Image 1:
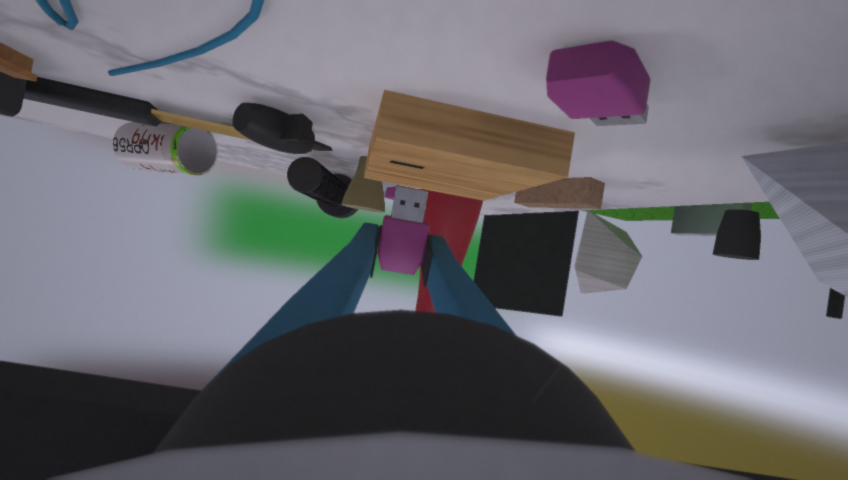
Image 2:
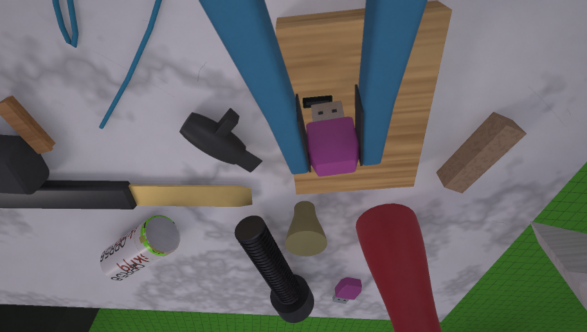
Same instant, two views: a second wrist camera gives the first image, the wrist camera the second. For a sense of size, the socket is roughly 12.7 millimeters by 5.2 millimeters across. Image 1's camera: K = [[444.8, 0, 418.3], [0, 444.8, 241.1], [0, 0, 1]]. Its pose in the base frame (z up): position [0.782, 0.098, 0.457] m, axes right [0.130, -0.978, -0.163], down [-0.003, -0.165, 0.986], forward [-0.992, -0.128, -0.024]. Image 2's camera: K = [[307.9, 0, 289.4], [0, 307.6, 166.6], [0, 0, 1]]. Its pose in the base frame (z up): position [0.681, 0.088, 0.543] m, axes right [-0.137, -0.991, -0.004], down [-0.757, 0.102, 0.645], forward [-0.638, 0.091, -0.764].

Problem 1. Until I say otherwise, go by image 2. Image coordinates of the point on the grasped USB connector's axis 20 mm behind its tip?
[332, 143]

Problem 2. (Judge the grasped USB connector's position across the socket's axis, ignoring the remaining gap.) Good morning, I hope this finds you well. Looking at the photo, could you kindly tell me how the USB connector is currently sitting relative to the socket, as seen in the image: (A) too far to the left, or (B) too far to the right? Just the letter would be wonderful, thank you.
B

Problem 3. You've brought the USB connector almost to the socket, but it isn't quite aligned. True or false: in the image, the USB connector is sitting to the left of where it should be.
False

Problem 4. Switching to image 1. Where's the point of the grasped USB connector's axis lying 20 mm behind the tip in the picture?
[402, 240]

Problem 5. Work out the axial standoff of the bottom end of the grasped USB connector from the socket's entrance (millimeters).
8.6

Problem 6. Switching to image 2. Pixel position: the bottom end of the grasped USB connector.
[326, 106]

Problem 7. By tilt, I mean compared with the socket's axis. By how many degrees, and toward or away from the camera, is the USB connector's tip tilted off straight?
11 degrees, toward the camera.

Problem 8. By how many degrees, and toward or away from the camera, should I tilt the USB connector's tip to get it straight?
11 degrees, away from the camera.

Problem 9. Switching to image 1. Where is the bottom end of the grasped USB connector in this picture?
[412, 188]

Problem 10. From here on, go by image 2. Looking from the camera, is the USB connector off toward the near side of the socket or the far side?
Near side

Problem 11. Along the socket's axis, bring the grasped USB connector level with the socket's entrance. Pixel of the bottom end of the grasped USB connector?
[324, 96]

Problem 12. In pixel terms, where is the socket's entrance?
[317, 101]

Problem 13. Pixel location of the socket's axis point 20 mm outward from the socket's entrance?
[320, 127]

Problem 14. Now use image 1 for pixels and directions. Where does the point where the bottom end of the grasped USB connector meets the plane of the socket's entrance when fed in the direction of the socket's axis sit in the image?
[416, 165]

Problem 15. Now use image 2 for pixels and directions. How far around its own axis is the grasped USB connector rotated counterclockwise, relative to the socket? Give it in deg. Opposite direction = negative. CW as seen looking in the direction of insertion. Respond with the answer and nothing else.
5

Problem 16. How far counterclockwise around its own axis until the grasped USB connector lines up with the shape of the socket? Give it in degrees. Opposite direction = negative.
-5

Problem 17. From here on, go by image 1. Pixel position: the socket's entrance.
[407, 164]

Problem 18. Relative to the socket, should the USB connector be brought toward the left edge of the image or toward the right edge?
It should be brought toward the left edge.

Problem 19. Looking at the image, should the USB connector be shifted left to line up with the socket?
Yes
